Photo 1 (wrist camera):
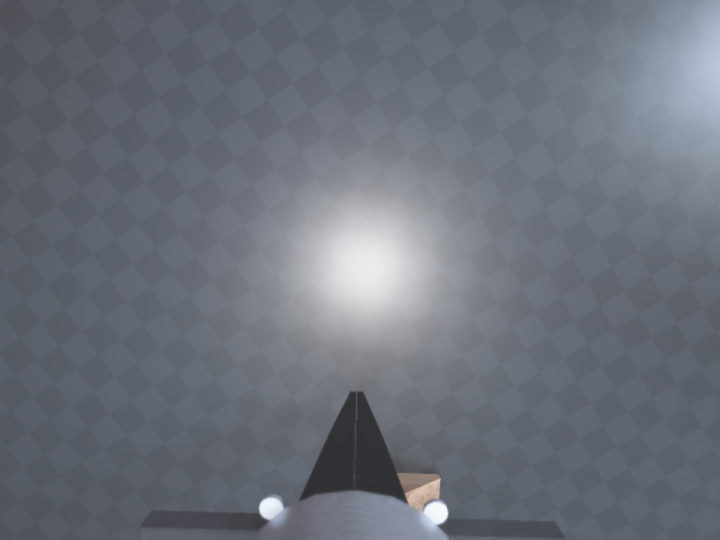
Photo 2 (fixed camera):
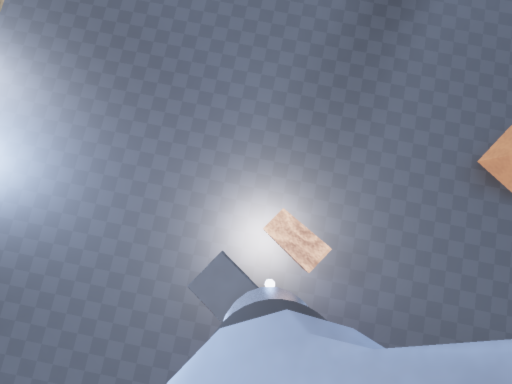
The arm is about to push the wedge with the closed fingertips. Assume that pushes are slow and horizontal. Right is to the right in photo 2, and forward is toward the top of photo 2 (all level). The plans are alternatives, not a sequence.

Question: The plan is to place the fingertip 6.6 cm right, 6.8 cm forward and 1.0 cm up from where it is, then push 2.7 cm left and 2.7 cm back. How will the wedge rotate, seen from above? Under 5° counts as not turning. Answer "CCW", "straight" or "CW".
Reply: CW

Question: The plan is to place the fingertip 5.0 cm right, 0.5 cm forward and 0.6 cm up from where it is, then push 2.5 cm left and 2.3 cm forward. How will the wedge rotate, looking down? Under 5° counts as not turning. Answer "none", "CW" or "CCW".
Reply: CW

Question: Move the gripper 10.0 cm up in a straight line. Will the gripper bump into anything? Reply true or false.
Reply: false

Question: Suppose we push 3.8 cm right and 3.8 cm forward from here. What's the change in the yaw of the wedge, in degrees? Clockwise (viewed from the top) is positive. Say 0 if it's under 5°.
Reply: -49

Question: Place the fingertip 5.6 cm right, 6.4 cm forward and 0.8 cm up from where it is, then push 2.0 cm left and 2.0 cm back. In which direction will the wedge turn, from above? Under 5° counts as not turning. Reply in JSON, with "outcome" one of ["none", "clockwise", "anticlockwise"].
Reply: {"outcome": "clockwise"}

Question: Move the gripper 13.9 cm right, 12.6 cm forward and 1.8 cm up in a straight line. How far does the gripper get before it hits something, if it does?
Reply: About 3.0 cm

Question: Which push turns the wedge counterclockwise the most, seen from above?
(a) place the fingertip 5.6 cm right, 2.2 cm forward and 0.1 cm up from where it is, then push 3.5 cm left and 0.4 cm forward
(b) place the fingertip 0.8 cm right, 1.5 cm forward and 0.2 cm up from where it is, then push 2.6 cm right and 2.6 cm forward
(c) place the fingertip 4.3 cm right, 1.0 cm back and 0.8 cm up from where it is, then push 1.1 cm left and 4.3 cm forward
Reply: (b)

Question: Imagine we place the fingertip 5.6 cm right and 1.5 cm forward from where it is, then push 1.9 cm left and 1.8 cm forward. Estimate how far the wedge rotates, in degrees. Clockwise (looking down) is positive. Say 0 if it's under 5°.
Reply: 0

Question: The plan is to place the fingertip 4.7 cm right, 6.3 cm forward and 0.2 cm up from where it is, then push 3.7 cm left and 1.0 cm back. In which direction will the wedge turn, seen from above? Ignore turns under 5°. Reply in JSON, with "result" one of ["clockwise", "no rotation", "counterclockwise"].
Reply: {"result": "counterclockwise"}

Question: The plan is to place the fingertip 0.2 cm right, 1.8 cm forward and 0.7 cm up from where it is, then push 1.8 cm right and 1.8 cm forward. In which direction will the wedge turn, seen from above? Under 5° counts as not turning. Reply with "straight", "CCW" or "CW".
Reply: straight

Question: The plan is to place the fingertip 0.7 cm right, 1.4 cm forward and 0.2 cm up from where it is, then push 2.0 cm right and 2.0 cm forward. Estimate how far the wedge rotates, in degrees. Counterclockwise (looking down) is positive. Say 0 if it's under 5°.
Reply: 15

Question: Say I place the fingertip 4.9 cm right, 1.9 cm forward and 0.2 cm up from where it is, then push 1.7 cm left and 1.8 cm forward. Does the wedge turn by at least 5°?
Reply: No.

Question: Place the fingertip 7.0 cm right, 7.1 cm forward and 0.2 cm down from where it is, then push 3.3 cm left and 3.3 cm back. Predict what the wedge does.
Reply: It slides, and turns clockwise by about 25° (seen from above).
